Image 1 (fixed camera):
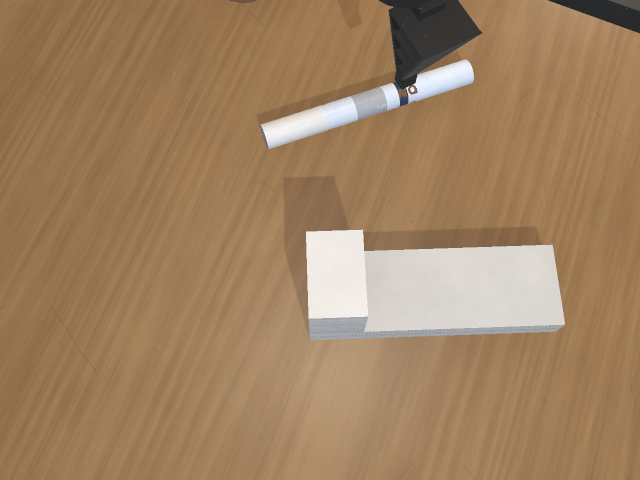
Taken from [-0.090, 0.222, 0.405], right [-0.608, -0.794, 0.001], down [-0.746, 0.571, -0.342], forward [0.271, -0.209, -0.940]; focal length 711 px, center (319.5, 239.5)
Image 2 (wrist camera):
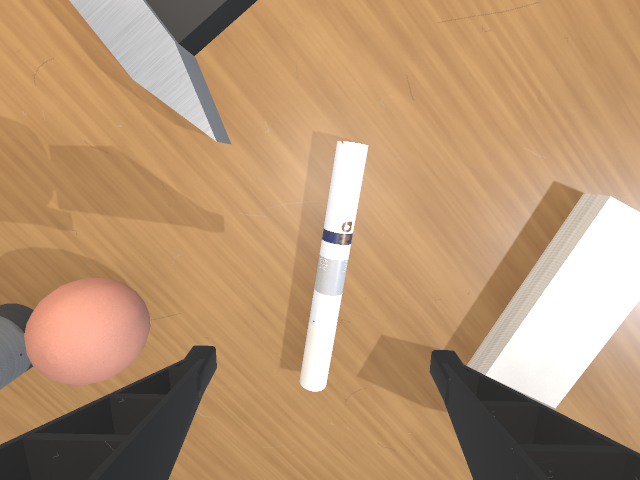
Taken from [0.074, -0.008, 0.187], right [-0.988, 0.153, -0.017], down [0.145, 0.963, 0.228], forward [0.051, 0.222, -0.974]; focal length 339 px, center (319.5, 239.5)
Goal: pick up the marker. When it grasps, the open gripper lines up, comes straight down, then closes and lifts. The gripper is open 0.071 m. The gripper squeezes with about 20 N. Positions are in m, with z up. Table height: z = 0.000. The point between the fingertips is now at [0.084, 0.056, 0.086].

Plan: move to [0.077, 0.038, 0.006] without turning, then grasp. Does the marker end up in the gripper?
Yes
